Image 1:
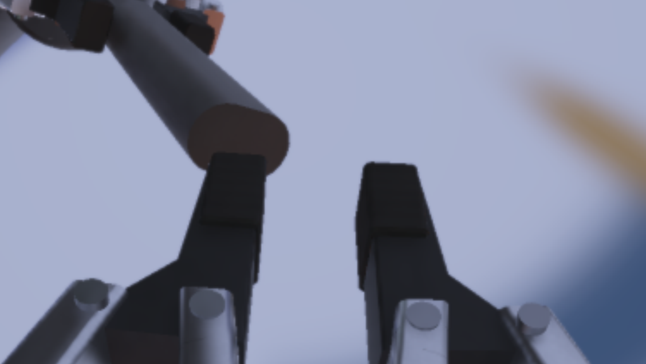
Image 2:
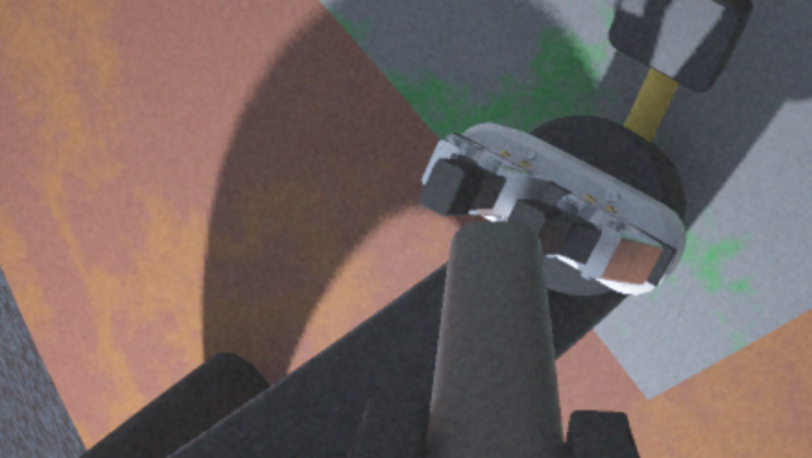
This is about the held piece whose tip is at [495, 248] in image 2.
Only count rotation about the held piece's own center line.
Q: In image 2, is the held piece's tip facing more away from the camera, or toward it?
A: away

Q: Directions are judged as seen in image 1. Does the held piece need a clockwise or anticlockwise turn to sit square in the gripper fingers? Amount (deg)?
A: anticlockwise, 5°
